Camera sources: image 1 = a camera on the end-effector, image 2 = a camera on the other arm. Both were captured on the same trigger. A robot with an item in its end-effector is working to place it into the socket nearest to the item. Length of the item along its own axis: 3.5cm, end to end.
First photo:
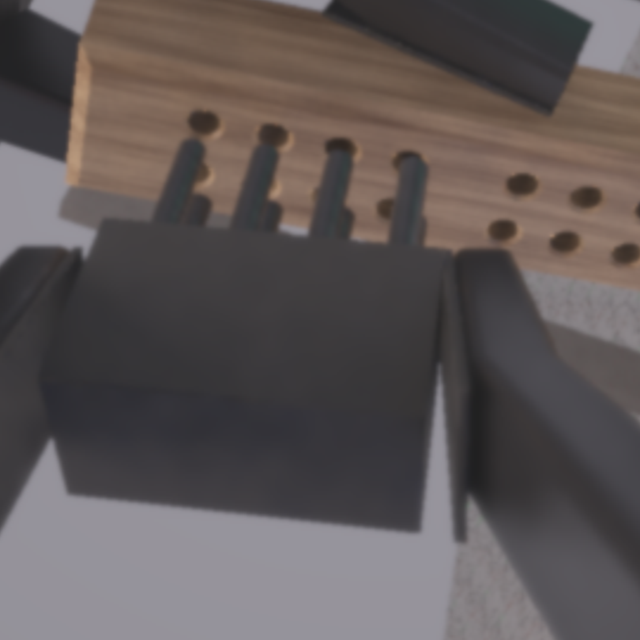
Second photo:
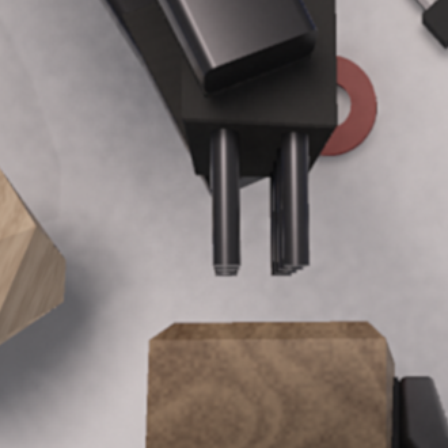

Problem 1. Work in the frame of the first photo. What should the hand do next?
Tilt the item's tail end 5° right, pivoting on its leading end. Turn it 13° clockwise, as seen from its tail end. Move the item 1 mm left and 6 mm farther from the camera. Then guide it straight in.
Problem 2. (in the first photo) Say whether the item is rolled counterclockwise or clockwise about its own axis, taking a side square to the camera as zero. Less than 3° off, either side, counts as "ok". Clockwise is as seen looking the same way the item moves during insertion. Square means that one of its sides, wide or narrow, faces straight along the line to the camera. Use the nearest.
counterclockwise
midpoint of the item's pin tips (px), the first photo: [304, 186]
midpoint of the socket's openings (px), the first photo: [300, 169]
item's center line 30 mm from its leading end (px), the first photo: [247, 409]
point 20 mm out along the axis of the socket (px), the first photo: [284, 301]
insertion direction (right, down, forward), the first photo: [0.03, -0.65, 0.76]
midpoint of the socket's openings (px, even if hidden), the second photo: [303, 337]
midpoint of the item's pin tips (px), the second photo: [257, 271]
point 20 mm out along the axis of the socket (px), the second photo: [304, 188]
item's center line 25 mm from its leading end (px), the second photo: [255, 84]
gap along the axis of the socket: 9 mm
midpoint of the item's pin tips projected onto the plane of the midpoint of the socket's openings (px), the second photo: [256, 337]
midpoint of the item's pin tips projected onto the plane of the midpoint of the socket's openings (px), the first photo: [310, 132]
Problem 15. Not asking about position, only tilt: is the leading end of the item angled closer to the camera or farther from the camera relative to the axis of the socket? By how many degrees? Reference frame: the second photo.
farther, 5°
